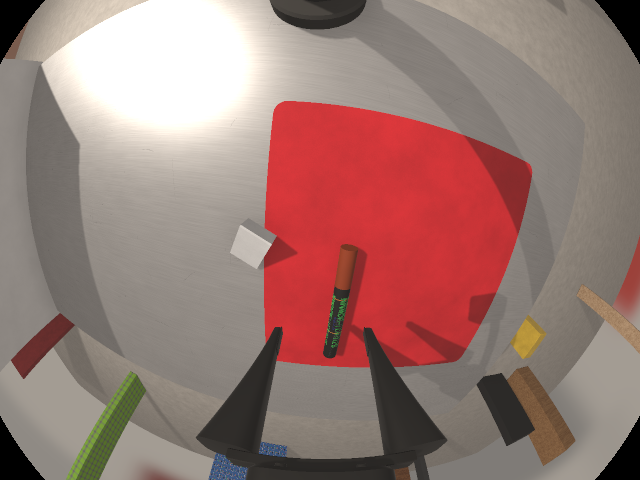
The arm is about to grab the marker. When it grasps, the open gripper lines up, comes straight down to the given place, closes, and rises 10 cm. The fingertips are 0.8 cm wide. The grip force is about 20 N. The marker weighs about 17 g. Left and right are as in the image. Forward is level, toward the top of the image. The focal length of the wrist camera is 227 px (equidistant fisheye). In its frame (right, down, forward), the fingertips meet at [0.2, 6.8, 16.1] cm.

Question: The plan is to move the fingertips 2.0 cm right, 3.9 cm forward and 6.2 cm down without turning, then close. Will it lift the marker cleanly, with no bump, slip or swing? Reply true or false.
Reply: true
